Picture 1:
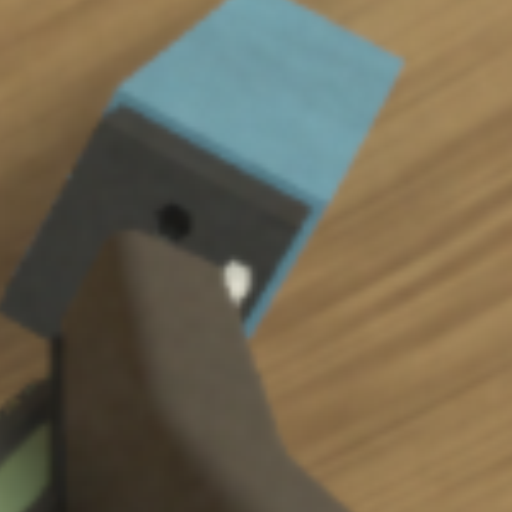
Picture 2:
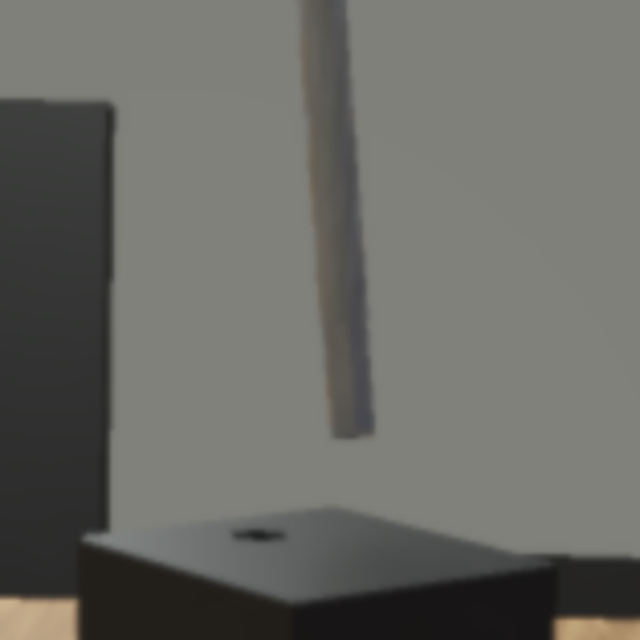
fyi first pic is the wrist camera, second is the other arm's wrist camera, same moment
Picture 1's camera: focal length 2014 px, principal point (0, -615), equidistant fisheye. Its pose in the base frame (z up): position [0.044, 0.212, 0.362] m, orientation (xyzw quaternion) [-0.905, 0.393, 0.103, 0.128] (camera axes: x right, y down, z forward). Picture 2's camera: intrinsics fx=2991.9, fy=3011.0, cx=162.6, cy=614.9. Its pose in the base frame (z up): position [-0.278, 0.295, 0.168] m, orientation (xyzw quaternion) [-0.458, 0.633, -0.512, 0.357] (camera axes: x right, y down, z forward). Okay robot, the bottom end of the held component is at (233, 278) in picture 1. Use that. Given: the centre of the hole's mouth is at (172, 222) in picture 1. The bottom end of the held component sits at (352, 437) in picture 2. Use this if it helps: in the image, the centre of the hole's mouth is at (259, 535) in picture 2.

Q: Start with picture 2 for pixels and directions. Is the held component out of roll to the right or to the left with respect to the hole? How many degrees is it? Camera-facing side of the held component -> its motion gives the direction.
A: Unclear from this view: somewhere between 28° left and 8° right. A closer look or another angle would help.
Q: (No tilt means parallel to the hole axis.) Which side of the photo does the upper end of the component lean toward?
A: The left.
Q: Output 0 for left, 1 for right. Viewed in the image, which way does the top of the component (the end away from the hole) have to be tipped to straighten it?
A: 1
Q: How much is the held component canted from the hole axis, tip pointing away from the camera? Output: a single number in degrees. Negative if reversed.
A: -6
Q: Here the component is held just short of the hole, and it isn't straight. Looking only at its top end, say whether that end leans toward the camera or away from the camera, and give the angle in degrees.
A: Away from the camera, 6°
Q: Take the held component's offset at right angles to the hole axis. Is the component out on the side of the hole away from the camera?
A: Yes
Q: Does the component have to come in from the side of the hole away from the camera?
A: Yes
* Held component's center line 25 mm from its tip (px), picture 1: (206, 311)
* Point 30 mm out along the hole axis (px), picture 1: (116, 288)
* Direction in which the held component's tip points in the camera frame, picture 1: [0.23, 0.29, 0.93]
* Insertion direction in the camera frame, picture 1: [0.29, 0.15, 0.95]
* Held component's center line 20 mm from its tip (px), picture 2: (336, 209)
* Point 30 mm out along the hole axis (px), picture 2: (267, 188)
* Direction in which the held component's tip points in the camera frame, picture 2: [0.08, 0.99, 0.11]
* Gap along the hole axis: 0.78 cm
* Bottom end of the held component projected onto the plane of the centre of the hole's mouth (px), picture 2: (350, 523)
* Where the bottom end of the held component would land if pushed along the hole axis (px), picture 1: (244, 261)
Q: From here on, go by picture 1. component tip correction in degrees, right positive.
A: 3
